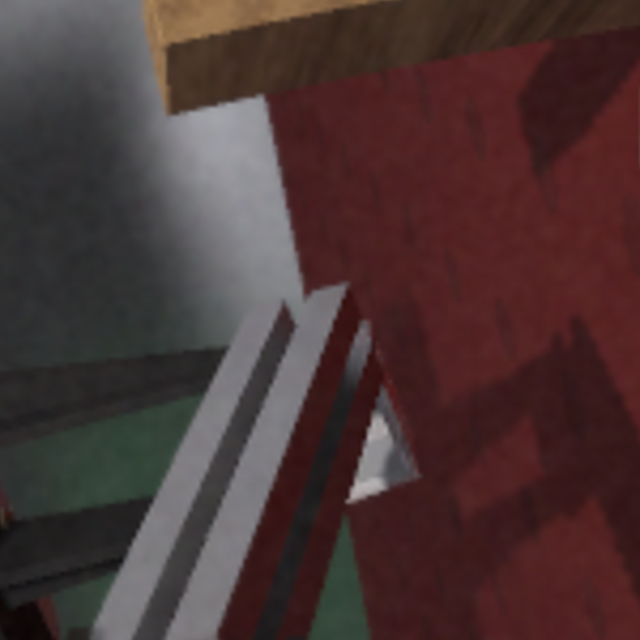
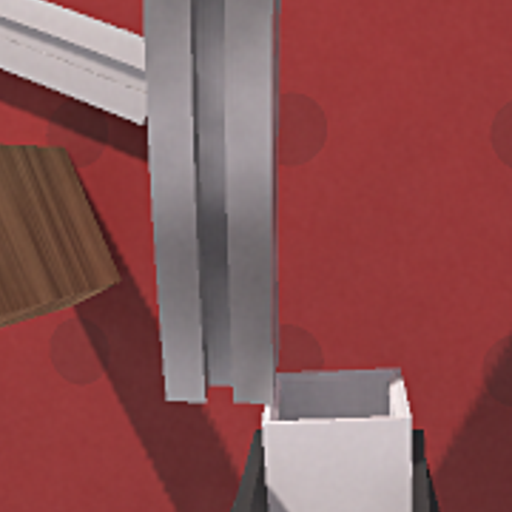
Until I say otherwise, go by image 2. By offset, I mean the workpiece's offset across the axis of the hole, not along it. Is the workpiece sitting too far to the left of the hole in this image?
Yes

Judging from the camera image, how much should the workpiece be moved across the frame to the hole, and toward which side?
20.9 mm toward the right

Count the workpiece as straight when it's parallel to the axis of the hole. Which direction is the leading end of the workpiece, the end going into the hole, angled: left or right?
left

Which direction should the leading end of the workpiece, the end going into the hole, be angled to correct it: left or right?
right

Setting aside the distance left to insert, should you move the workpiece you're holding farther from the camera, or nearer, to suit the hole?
Nearer

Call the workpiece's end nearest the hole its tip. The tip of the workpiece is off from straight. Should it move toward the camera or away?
toward
